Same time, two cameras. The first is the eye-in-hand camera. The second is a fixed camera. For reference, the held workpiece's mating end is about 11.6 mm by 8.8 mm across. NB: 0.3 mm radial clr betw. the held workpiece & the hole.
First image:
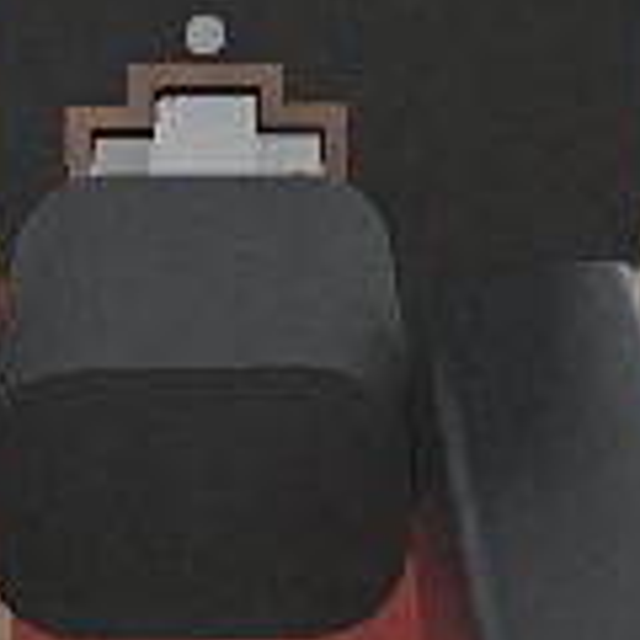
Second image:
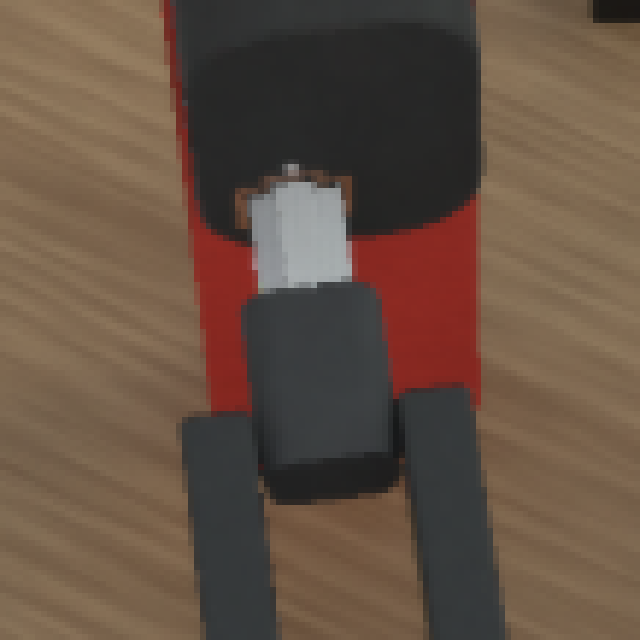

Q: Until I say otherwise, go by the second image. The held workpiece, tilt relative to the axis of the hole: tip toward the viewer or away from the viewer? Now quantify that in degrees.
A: 0°

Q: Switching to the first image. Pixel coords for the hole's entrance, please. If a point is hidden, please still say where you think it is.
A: (208, 192)

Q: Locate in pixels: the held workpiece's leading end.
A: (209, 196)

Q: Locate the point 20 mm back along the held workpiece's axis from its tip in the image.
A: (203, 330)

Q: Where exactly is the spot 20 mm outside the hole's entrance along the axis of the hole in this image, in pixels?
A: (200, 326)

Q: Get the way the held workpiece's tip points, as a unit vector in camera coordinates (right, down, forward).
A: [-0.02, -0.35, 0.94]

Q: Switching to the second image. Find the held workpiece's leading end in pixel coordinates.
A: (294, 203)

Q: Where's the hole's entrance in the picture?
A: (294, 202)

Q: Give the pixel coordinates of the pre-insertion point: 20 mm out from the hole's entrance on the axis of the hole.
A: (313, 340)

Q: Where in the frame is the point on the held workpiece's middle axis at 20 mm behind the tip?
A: (314, 341)

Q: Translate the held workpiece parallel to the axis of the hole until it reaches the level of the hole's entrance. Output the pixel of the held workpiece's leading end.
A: (294, 202)

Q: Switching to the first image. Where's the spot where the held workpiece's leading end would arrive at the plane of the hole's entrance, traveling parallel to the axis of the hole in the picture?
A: (209, 195)
